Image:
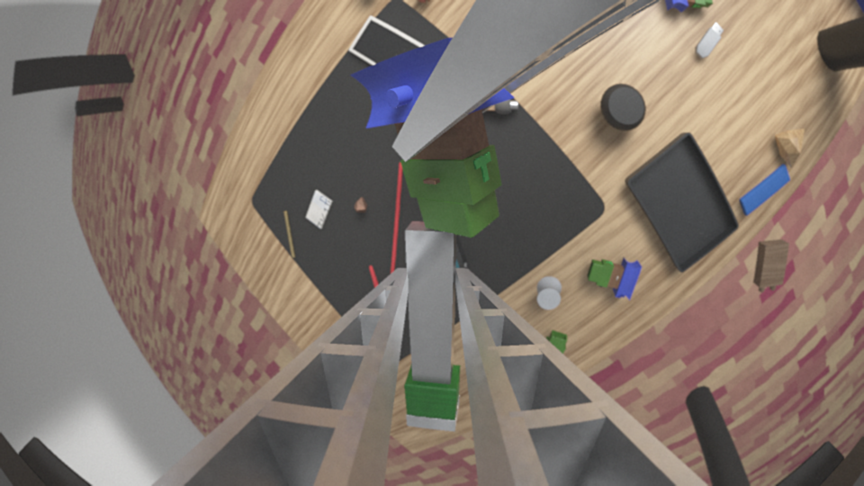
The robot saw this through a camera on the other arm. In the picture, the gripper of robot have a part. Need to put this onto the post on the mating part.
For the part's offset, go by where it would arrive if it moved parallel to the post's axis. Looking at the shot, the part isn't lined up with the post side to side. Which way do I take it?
Left
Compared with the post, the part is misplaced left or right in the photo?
Right
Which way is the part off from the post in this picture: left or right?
right
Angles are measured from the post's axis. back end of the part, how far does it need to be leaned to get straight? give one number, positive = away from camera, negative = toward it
+8.9°
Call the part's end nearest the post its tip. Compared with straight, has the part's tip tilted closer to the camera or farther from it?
Farther from the camera.
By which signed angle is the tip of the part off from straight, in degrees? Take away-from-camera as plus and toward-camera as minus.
+8.9°
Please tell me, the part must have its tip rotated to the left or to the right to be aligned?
To the left.
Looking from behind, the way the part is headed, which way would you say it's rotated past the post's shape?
Clockwise.
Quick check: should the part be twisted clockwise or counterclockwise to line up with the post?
counterclockwise
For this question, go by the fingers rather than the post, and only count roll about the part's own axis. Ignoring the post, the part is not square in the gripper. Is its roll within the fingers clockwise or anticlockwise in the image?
Clockwise
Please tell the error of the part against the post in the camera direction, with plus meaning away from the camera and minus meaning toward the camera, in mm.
-3.2 mm
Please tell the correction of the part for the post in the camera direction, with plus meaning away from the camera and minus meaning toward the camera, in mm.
+3.2 mm
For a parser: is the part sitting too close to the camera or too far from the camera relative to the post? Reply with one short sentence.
It is too close to the camera.
